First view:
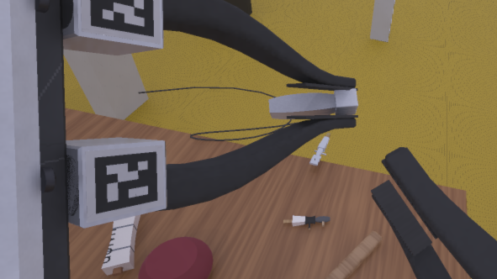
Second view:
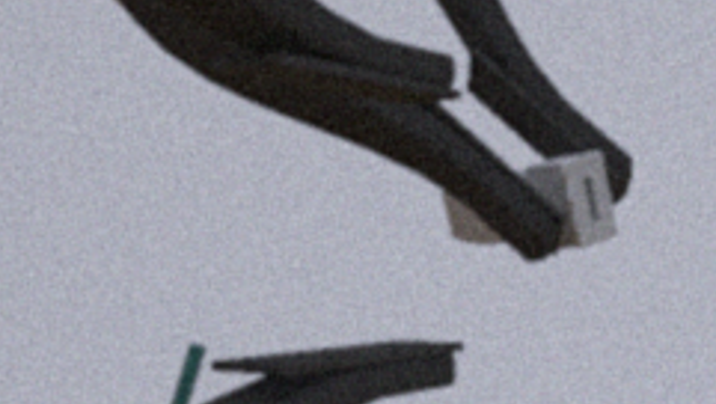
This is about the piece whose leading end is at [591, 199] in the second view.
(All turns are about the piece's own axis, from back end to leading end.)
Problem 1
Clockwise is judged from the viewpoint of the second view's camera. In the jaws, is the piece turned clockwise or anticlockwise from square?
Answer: Clockwise
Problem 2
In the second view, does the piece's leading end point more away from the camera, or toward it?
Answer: Toward
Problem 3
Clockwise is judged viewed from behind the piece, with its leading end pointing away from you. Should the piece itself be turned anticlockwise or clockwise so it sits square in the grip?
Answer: Clockwise
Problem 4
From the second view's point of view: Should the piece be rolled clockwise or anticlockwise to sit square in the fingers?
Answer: Anticlockwise
